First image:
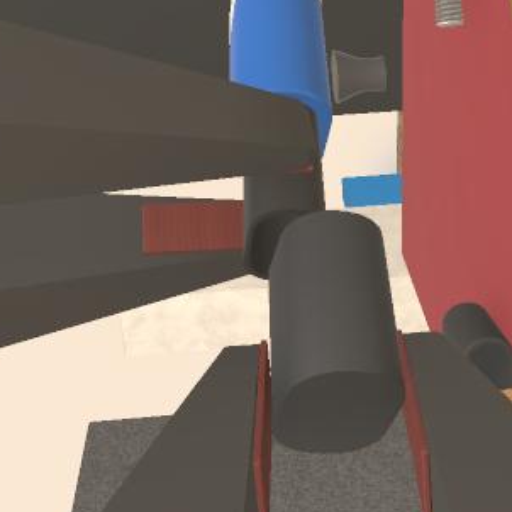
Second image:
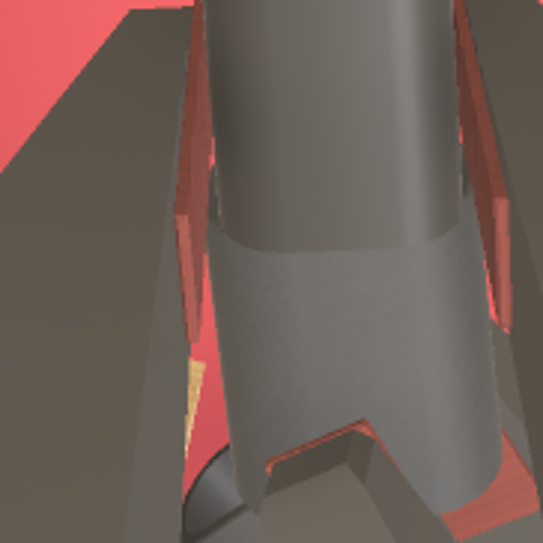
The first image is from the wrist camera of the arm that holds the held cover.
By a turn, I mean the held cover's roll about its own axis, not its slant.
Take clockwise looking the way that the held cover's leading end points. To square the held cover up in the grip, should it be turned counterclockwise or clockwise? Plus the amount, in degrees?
Counterclockwise, 16.3°
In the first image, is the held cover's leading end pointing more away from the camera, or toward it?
Away
